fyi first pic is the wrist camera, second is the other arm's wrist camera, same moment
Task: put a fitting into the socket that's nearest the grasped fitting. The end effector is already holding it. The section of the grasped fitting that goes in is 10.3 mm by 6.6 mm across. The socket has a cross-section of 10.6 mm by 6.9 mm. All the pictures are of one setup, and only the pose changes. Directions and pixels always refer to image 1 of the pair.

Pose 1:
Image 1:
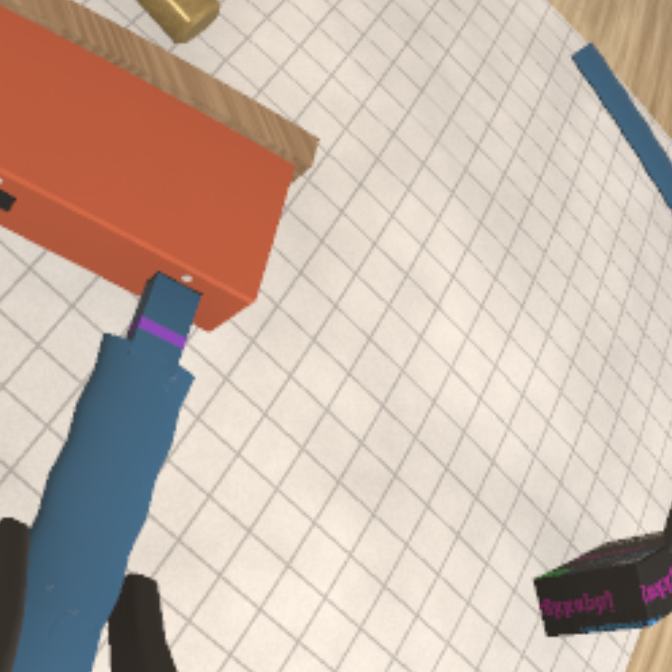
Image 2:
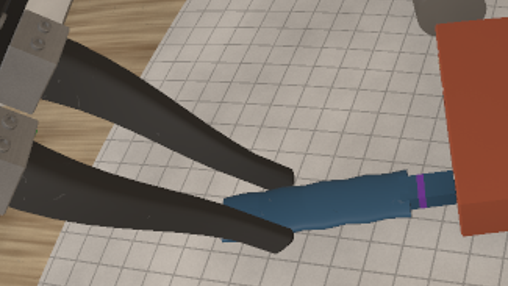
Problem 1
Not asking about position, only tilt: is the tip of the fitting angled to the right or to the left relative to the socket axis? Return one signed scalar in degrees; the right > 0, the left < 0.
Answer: 0.0
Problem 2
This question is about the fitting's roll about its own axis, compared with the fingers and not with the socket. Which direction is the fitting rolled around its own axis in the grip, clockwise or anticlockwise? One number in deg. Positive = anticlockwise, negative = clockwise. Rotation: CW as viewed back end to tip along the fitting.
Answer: 0.0
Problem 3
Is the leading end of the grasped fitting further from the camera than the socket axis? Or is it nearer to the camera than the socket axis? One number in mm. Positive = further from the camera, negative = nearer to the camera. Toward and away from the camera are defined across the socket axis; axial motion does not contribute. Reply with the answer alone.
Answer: 0.0
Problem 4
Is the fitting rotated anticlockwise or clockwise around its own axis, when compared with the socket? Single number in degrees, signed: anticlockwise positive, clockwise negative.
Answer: 0.0
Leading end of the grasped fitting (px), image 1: (173, 289)
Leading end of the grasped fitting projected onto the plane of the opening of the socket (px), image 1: (173, 288)

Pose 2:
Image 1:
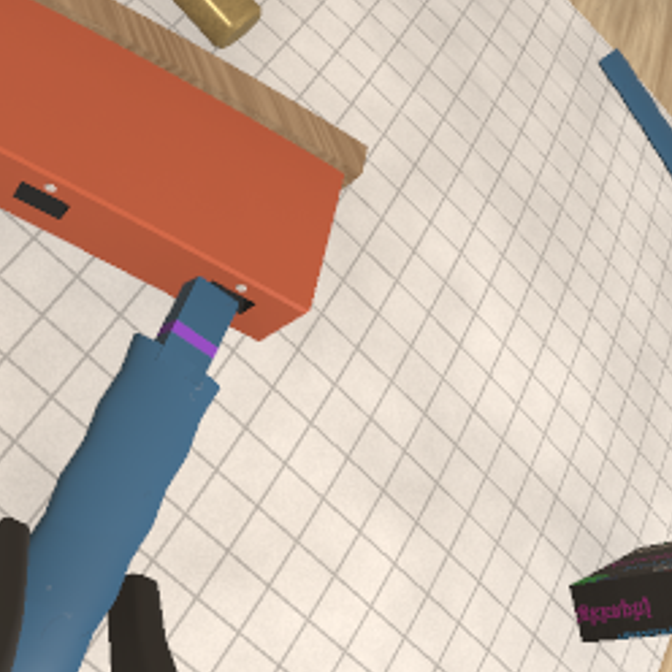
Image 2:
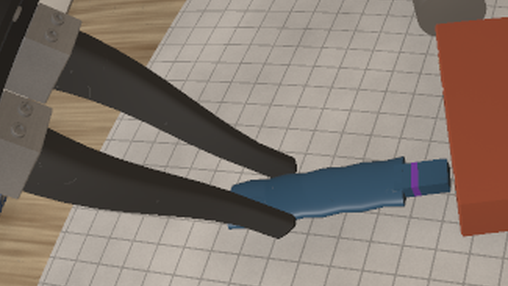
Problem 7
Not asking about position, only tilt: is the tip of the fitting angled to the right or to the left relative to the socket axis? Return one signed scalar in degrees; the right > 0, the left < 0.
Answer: 7.2
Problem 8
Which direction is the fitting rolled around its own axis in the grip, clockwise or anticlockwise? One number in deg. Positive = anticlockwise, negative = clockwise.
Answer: -4.6
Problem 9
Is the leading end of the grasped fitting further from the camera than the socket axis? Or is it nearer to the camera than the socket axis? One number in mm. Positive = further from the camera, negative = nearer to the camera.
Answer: -3.3
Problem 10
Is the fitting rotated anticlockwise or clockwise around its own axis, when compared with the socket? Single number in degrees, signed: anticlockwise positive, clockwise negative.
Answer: -4.9
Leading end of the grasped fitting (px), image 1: (211, 292)
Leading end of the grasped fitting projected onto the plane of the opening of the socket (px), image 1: (214, 285)
